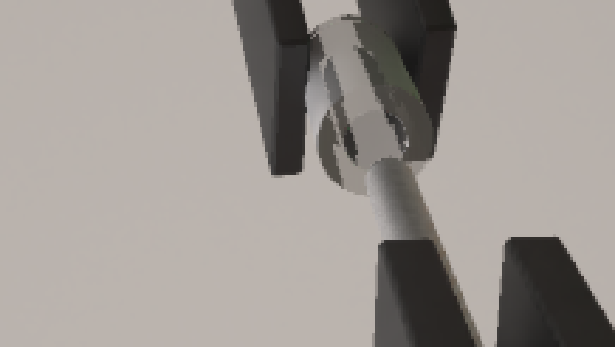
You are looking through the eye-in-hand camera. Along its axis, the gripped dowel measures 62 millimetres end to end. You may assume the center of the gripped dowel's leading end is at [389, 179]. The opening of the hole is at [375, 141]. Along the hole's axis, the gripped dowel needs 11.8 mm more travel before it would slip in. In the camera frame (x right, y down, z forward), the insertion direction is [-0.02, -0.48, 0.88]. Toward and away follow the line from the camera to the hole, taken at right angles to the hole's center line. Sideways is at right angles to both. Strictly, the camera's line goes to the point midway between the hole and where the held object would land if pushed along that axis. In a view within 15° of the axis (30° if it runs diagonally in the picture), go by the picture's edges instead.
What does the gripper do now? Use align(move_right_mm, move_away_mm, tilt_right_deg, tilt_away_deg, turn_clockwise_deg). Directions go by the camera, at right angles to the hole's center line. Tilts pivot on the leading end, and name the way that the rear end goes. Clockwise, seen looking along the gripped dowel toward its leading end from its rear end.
align(0.0, 0.0, 0, 0, 0)
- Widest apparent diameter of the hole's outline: 63 px
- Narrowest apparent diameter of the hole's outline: 58 px
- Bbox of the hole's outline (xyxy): [344, 111, 405, 170]
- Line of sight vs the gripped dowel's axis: 21°
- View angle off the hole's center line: 20°
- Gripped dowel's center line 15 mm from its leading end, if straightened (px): [409, 236]
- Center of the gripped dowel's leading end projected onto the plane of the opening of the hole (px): [375, 141]
